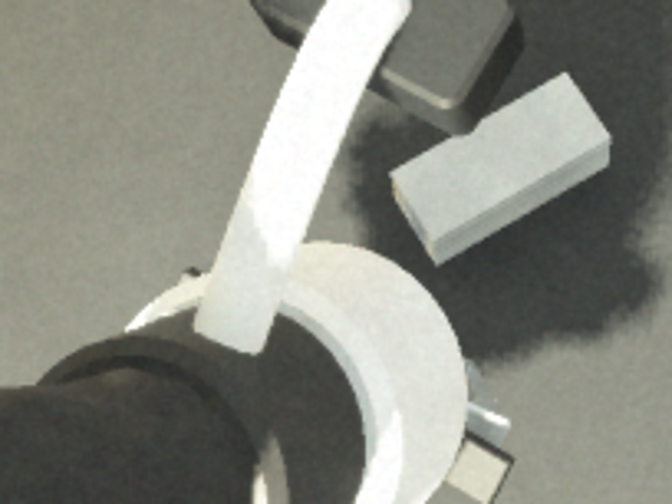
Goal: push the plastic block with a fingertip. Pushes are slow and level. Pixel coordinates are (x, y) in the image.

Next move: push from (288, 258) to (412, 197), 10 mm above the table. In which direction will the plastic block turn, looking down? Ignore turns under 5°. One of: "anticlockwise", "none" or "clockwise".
none
